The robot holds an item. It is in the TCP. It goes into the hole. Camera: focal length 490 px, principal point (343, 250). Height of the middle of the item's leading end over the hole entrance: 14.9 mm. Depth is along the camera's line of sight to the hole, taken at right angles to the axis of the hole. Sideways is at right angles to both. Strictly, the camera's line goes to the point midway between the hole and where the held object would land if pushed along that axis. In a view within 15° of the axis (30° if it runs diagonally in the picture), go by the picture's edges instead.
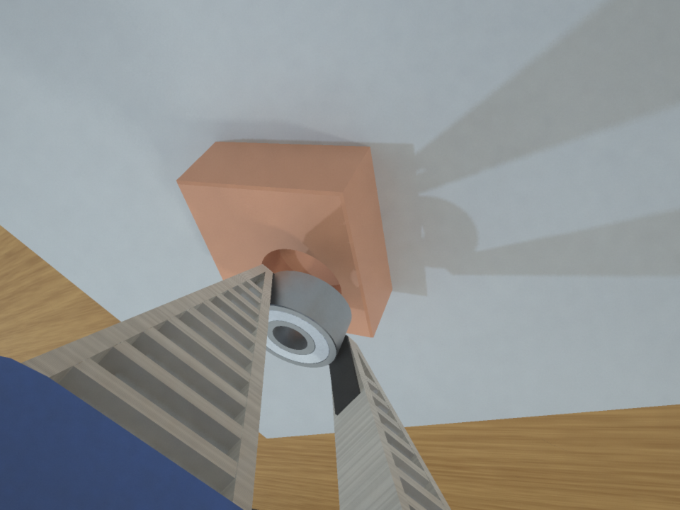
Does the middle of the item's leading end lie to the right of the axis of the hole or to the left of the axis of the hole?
Right
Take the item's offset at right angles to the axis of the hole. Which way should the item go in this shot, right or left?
It should go left.
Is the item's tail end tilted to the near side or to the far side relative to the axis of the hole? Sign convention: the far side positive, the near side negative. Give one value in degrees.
0.6
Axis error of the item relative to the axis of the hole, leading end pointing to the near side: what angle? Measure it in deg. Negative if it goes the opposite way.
0.6
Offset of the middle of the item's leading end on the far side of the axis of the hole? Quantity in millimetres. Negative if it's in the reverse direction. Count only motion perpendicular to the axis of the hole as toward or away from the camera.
-11
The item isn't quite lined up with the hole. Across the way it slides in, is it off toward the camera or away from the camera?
toward
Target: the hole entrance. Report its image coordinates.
(300, 281)
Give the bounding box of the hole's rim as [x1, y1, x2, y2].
[261, 249, 341, 311]
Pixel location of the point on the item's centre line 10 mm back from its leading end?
(295, 327)
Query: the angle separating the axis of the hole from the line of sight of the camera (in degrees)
53.9°
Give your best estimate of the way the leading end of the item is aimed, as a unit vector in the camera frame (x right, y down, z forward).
[0.33, -0.68, 0.66]
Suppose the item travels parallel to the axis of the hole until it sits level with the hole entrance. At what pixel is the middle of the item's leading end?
(323, 274)
